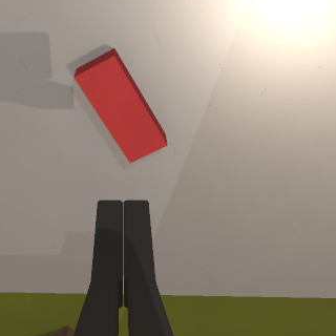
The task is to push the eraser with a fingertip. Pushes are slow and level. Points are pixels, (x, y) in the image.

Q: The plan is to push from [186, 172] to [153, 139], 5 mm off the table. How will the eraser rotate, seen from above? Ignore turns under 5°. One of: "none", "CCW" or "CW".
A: none
